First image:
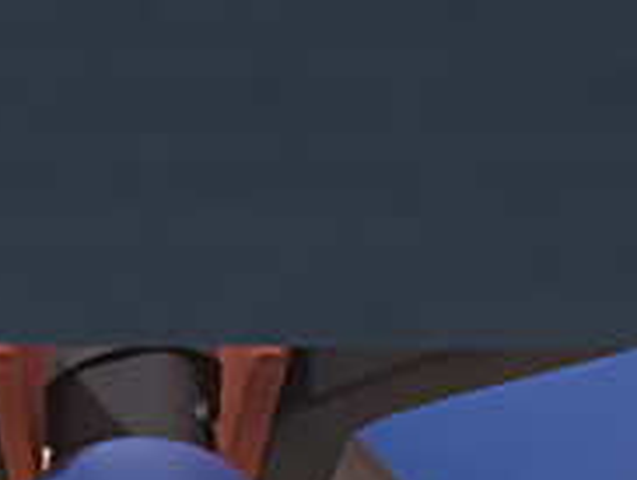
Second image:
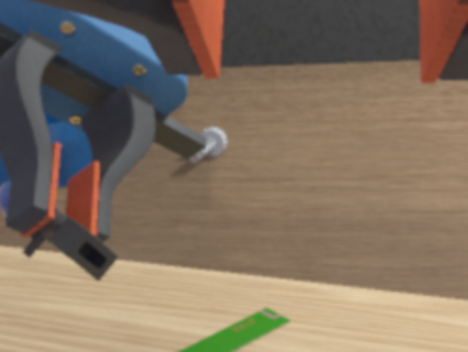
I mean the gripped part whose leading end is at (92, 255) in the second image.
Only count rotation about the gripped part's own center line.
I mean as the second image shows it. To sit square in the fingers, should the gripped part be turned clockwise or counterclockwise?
Counterclockwise
